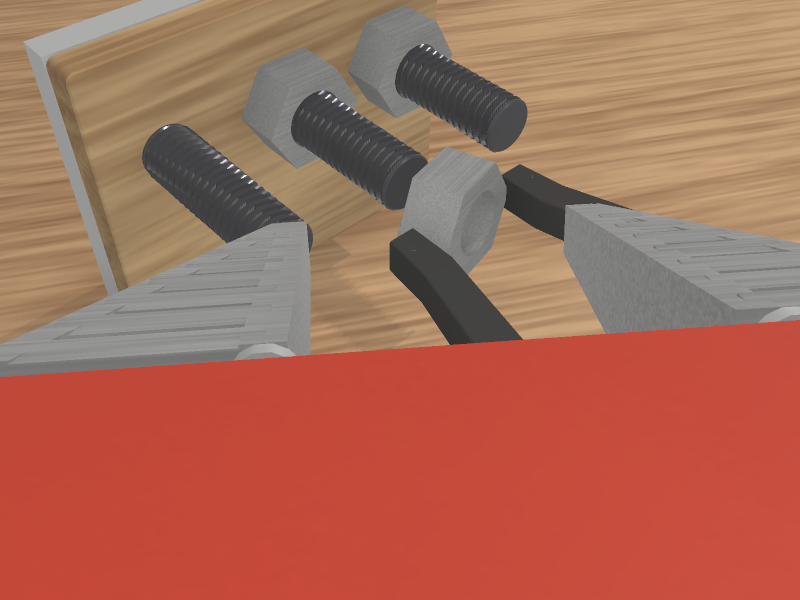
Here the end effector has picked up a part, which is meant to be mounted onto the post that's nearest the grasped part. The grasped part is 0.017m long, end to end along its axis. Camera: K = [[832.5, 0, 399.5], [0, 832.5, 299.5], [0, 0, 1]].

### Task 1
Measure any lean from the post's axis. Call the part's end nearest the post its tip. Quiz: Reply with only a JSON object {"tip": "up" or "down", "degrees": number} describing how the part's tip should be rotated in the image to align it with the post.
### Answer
{"tip": "up", "degrees": 13}

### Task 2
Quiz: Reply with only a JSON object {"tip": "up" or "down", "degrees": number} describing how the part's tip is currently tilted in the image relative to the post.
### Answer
{"tip": "down", "degrees": 13}

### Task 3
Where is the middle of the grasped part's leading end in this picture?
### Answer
[429, 205]

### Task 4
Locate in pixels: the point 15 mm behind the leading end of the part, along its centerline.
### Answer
[472, 221]

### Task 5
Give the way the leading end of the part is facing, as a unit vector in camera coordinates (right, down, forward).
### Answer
[-0.83, -0.36, 0.42]

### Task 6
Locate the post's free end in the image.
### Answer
[407, 183]

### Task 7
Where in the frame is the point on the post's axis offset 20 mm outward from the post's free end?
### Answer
[453, 215]

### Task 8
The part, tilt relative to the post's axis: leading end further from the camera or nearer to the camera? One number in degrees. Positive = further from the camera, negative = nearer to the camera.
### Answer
-6

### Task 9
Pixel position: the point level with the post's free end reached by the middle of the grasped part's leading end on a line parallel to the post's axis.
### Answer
[407, 189]
